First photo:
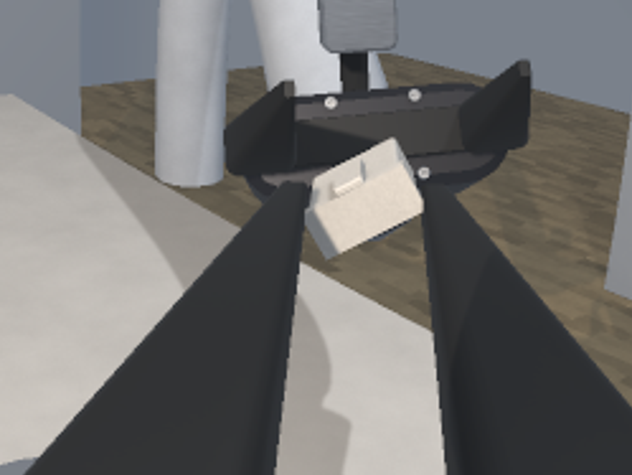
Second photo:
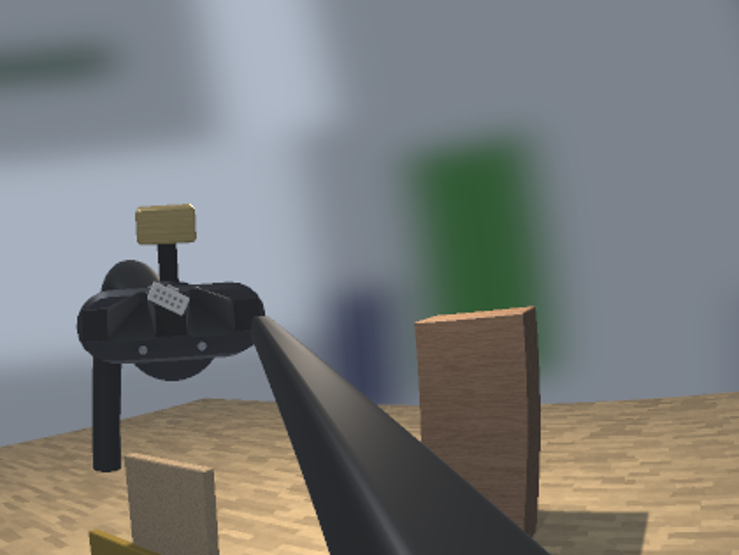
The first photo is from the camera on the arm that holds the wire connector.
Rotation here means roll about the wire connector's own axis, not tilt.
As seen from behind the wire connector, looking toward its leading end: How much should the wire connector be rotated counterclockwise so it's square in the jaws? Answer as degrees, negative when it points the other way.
-29

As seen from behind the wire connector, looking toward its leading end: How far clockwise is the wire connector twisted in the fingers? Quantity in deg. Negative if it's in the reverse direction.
-29

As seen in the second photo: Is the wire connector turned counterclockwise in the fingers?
No

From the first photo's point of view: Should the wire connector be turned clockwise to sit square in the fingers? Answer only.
Yes
